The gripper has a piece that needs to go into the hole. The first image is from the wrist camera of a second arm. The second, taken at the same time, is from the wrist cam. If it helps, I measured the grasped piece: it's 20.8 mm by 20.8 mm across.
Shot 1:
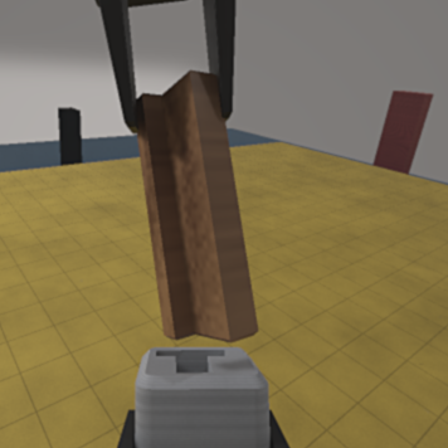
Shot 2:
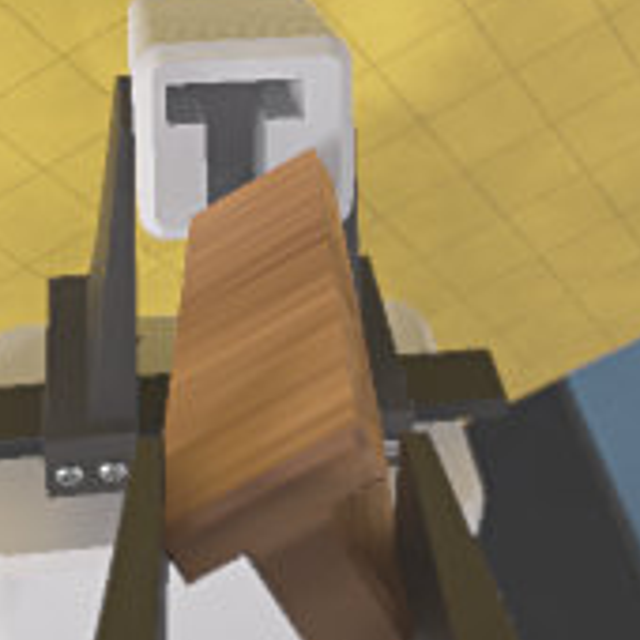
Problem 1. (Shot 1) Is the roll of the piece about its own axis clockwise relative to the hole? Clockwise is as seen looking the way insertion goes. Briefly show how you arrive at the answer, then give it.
Across its tip, its midline runs from x=188, y=343 to x=245, y=325
Matched to the hole, that would run from x=182, y=339 to x=254, y=329
So it's rolled about 31° counterclockwise
So: no
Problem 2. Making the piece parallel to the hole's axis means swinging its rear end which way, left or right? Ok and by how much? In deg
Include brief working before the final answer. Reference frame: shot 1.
Tip at x=218, y=334
50 mm back along its center line: x=190, y=147
If it were straight, that would be at x=215, y=146
The difference has a component of 25.1 px left
At about 3.67 px/mm, that's 25.1 / 3.67 = 6.8 mm
Its rear end leans asin(6.8 / 50) = 8° that way, so its tip points right
So: right, 8°
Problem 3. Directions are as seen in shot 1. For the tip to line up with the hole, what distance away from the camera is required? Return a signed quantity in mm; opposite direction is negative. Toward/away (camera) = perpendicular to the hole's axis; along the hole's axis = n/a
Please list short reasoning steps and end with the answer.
Shot 1: tip at x=218, y=334, hole at x=192, y=360
Shot 2: tip at x=288, y=237, hole at x=236, y=148
Let g be the gap along the axis, d the offset away from shot 1's camera, and s the offset to the right in shot 1
s ≈ 7.1 mm
In shot 1 it looks 6.4 mm out along the axis: 0.96 g + 0.28 d - 0.01 s = 6.4
In shot 2 it looks 14.5 mm out along the axis: 0.37 g - 0.86 d + 0.35 s = 14.5
Solving: g = 9.6 mm, d = -9.8 mm
So: 9.8
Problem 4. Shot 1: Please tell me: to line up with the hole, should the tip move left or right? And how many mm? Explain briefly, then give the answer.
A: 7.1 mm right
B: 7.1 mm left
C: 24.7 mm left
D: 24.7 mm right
Tip at x=218, y=334, hole at x=192, y=360
Gap along the axis ≈ 9.5 mm
Pushed straight in, it lands at x=218, y=372
Its miss has a component of 26.2 px right
Scale that way ≈ 3.7 px/mm
Offset = 26.2 / 3.7 = 7.1 mm
So: B
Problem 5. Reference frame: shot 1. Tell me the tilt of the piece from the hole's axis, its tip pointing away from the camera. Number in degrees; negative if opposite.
1
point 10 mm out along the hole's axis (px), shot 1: x=192, y=324
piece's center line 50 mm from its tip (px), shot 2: x=305, y=454
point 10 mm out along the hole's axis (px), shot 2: x=245, y=173
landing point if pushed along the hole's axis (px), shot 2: x=277, y=210
